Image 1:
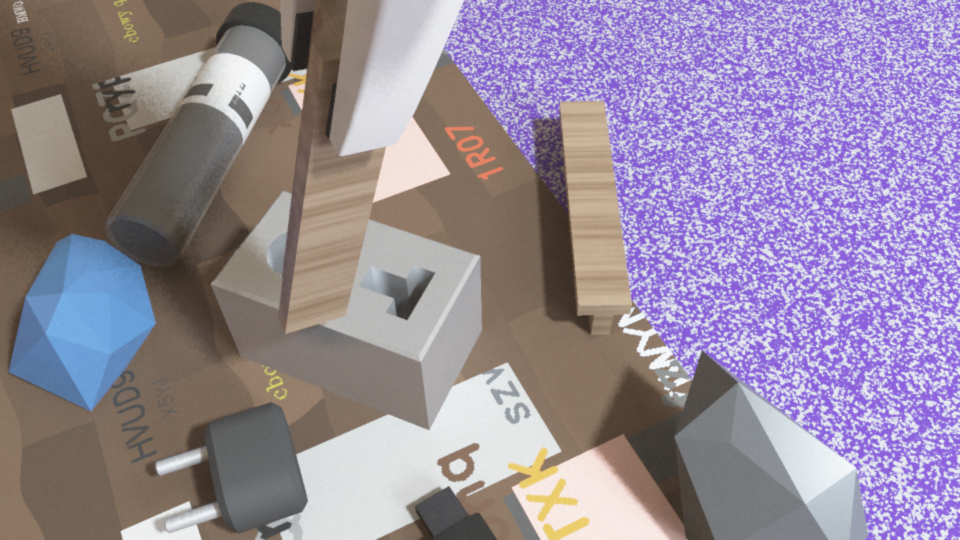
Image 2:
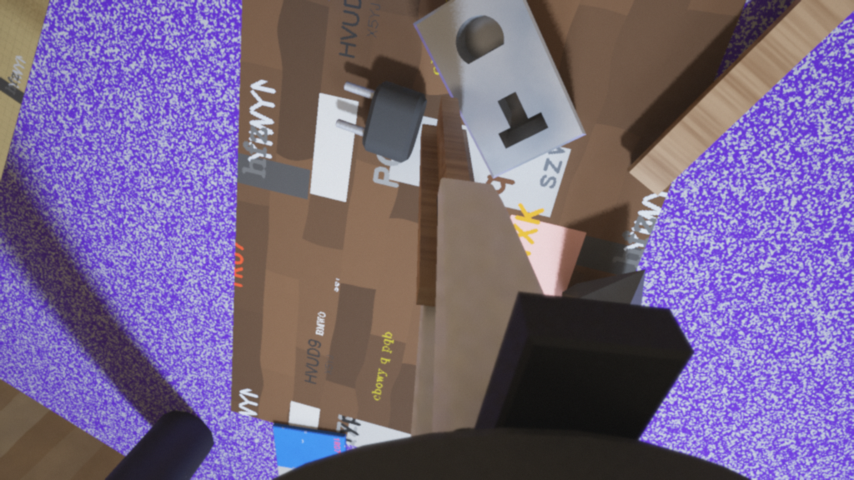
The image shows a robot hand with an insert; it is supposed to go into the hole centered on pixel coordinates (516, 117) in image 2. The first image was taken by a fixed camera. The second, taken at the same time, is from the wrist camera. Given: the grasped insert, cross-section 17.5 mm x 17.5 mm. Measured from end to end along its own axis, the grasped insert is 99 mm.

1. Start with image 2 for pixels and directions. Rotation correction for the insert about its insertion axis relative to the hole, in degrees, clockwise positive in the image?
-39
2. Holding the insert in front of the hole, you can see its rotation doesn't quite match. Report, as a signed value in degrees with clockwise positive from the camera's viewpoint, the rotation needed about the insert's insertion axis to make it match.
-39 degrees
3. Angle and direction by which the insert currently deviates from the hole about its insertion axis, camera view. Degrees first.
39° clockwise
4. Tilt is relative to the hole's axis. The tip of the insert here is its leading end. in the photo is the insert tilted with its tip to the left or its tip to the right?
left
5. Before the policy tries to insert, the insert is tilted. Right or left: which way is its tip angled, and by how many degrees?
Left, 10 degrees
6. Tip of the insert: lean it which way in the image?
Right
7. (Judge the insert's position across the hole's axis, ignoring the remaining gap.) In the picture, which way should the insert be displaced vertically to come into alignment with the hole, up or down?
Down
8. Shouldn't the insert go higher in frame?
No
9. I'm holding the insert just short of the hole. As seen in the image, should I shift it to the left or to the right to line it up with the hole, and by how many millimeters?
To the right, 27.1 mm
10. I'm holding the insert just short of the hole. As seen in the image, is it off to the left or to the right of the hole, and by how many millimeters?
To the left, 27.1 mm
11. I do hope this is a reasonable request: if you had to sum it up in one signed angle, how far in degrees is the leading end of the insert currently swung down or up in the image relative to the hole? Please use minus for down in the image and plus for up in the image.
+11°
